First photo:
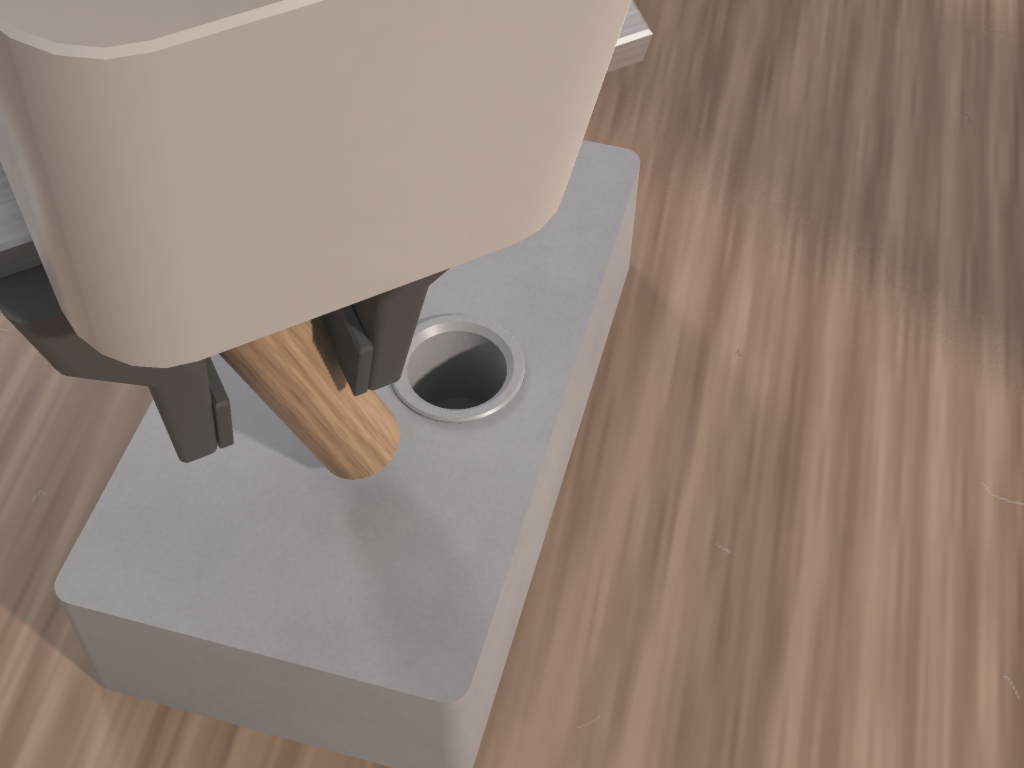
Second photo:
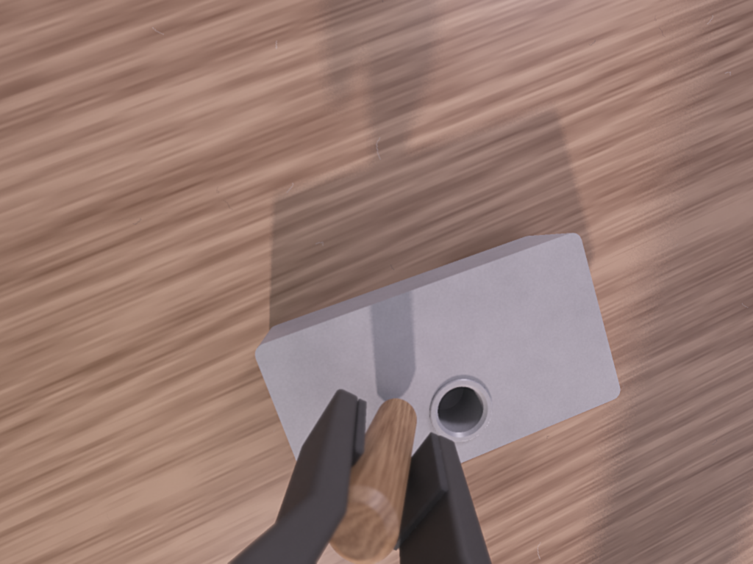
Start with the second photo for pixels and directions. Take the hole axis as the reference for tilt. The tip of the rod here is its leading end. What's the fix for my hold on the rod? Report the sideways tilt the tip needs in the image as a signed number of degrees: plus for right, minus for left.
-17°
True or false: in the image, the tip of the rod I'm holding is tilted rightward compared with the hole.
True
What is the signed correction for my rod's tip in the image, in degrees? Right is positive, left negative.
-17°
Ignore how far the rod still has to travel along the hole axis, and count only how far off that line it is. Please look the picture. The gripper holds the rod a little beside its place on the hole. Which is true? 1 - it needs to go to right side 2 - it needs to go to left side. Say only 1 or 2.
1
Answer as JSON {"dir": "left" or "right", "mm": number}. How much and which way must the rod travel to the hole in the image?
{"dir": "right", "mm": 24.9}
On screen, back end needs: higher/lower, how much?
Lower, 8°
